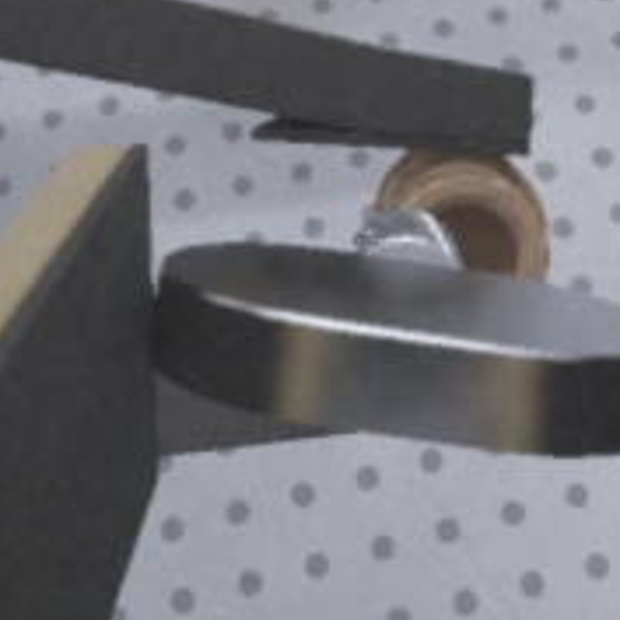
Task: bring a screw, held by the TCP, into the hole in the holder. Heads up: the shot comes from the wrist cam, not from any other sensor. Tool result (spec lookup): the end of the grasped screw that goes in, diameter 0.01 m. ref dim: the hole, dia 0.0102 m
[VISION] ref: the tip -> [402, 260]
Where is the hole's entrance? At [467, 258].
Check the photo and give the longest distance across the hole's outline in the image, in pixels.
106 px

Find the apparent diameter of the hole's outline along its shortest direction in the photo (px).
105 px

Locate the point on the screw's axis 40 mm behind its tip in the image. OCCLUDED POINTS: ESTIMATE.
[414, 384]

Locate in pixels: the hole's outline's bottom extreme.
[467, 311]

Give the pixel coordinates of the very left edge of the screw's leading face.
[349, 260]

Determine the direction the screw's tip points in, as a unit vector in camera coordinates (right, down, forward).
[-0.02, 0.04, 1.00]

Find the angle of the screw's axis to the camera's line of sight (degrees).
10.3 degrees

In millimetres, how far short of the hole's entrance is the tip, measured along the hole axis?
Unclear from nearly end-on: probably 5 to 18 mm. A side view would settle it.

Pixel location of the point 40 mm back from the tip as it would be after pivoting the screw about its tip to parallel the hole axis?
[409, 377]

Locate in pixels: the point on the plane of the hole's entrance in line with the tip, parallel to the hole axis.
[401, 243]

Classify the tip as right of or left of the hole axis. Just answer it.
Left

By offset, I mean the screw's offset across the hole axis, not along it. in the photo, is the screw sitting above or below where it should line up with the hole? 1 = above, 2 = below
1

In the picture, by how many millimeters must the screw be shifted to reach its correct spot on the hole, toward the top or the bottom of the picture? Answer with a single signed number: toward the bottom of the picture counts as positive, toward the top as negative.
+1 mm

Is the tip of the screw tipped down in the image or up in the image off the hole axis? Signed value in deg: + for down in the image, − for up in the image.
-0.6

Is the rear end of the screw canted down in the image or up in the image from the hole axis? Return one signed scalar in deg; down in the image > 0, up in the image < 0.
0.6
